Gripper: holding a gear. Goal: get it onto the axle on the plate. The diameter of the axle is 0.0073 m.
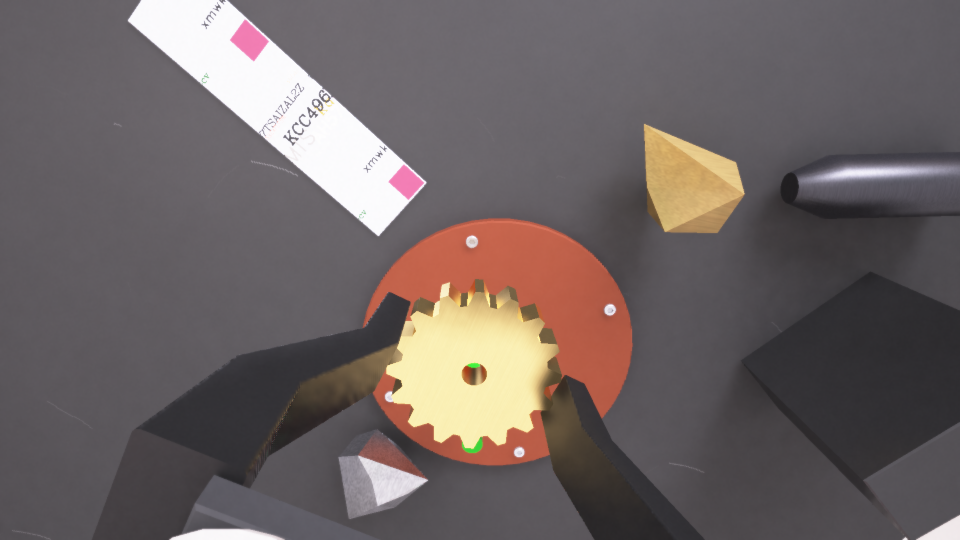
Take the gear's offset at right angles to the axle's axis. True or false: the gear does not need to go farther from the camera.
False
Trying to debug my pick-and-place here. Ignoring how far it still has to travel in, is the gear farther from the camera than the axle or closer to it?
Closer
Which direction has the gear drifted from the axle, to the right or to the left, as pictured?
It has drifted to the right.
